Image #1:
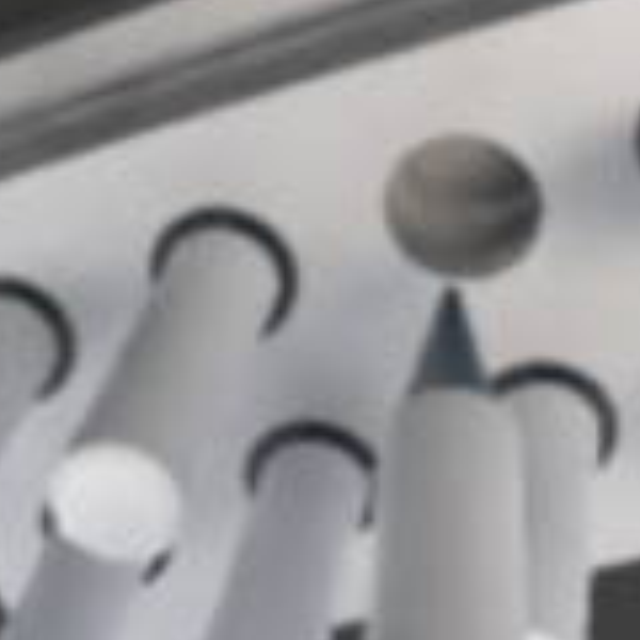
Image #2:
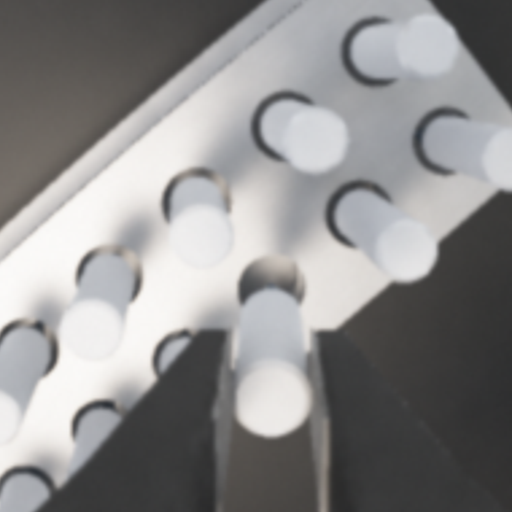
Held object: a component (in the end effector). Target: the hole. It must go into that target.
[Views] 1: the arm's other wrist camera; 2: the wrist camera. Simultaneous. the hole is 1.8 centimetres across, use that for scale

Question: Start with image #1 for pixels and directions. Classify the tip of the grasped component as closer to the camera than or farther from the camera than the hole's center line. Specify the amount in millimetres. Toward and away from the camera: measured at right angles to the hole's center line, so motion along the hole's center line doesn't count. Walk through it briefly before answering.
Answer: Image #1: tip at [451, 292], hole at [462, 208]
Image #2: tip at [271, 287], hole at [271, 288]
Let g be the gap along the axis, d the offset away from image #1's camera, and s the offset to the right in image #1
s ≈ 0.9 mm
In image #1 it looks 8.9 mm out along the axis: 0.42 g + 0.91 d = 8.9
In image #2 it looks -0.4 mm out along the axis: 0.26 g - 0.93 d - 0.24 s = -0.4
Solving: g = 12.9 mm, d = 3.8 mm
So: farther, 3.8 mm
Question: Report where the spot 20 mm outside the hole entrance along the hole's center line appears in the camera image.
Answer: [443, 288]
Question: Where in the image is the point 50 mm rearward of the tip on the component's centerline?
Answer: [447, 589]
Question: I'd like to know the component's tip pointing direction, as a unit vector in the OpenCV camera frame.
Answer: [0.02, -0.57, 0.82]
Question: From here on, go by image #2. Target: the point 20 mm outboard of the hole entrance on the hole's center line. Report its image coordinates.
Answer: [280, 308]
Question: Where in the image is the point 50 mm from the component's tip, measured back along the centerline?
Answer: [271, 349]
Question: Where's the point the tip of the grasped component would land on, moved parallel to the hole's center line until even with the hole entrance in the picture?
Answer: [266, 275]
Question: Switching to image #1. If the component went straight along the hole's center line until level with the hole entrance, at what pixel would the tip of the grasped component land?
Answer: [463, 240]
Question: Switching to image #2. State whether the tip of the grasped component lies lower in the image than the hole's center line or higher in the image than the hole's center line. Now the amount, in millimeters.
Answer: higher, 3.6 mm
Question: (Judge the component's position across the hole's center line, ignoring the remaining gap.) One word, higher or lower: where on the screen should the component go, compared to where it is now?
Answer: lower
